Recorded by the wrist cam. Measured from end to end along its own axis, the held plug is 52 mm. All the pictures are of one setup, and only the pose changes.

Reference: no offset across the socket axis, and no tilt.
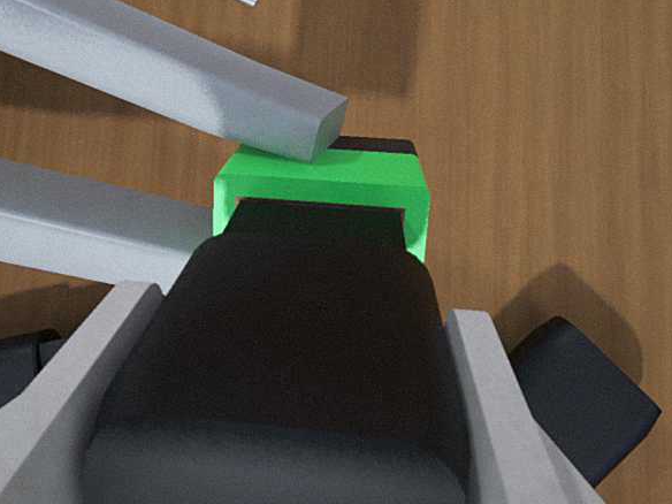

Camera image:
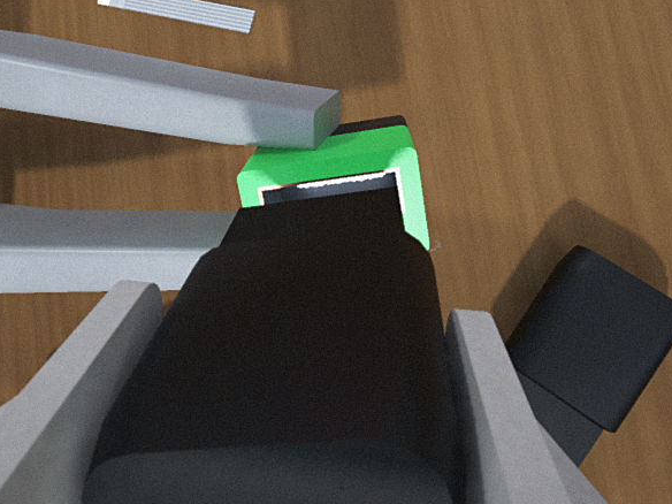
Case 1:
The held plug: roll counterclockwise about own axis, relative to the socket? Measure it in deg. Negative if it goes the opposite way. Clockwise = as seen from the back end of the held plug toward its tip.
+1
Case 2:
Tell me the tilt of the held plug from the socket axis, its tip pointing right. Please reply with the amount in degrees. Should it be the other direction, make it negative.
+1
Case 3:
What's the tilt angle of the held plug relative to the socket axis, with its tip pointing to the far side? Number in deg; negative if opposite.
-4
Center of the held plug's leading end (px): [324, 232]
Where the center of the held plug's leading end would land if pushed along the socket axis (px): [330, 194]
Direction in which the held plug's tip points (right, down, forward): [0.14, -0.32, 0.94]

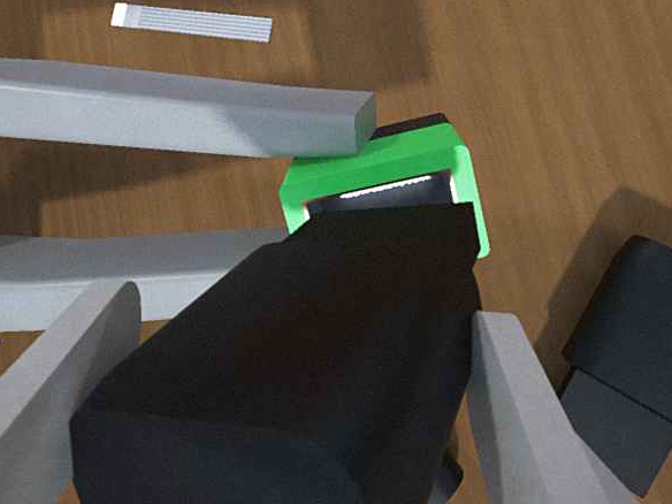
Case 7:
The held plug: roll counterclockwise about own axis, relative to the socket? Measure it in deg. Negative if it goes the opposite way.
-2
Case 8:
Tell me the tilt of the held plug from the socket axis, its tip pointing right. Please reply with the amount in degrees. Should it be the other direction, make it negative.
+19
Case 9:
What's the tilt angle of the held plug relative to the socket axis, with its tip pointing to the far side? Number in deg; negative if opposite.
-1
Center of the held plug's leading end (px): [397, 243]
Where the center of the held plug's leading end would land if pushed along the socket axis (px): [393, 212]
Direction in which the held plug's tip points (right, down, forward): [0.43, -0.27, 0.86]

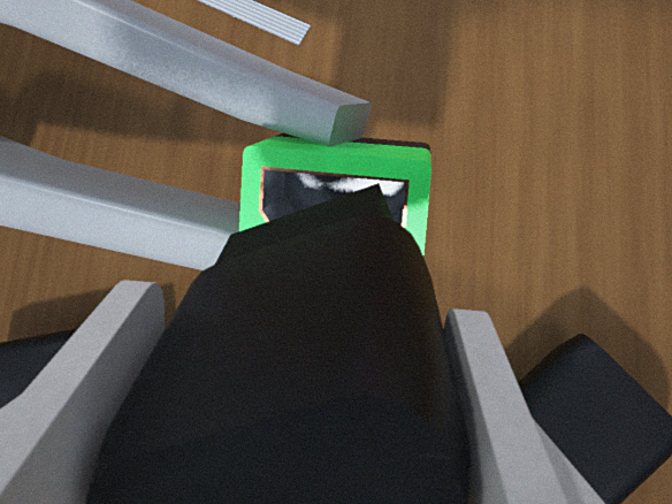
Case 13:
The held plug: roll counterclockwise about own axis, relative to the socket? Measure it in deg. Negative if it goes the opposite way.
+24
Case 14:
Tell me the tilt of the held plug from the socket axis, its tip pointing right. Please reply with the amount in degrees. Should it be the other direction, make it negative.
-6
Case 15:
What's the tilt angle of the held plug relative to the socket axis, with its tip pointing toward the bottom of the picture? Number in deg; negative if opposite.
-8
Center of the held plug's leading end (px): [317, 242]
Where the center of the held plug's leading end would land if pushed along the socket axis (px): [330, 223]
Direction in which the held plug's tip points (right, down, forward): [0.11, -0.26, 0.96]
